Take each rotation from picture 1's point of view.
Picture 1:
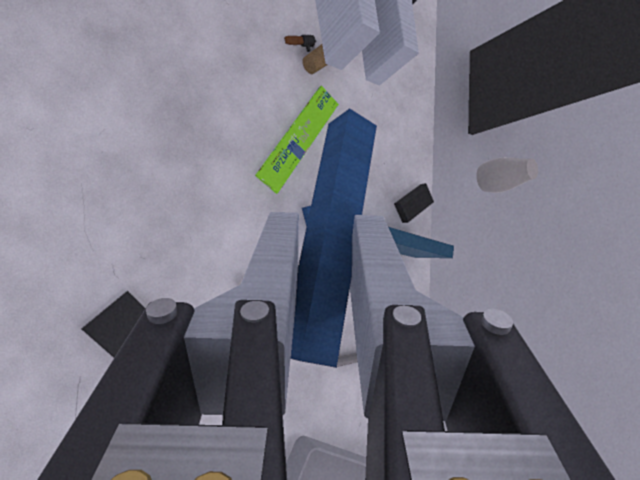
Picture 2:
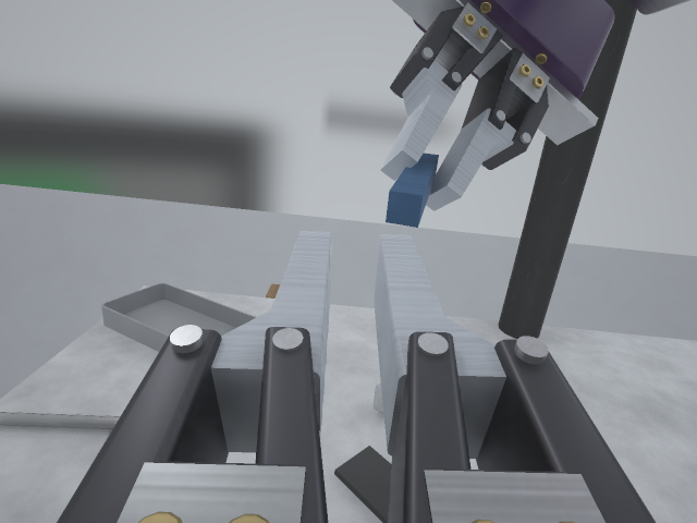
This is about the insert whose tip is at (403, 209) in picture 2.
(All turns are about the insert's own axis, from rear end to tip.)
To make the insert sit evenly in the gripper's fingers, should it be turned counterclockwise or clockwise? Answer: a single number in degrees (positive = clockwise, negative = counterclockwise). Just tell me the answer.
-32
